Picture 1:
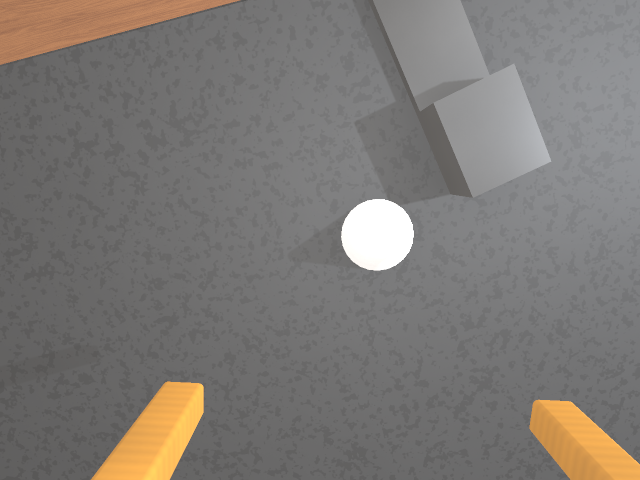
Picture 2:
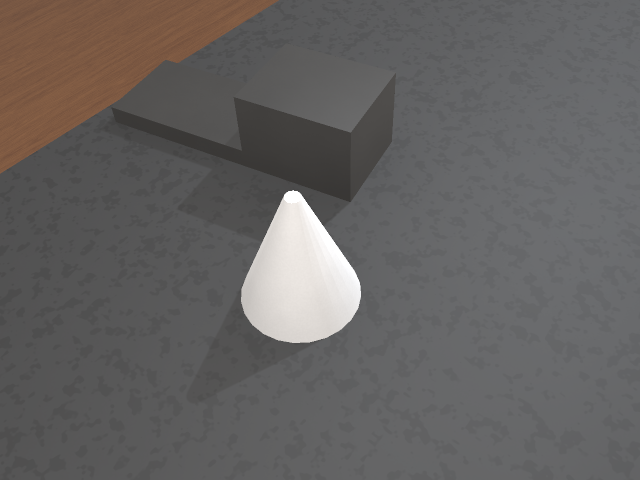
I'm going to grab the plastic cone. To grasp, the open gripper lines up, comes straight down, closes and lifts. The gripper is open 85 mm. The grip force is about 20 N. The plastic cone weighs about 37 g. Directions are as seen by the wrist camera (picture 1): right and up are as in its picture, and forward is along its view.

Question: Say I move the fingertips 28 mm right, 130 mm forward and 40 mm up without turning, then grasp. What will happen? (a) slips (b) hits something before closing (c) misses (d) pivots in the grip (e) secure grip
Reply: e
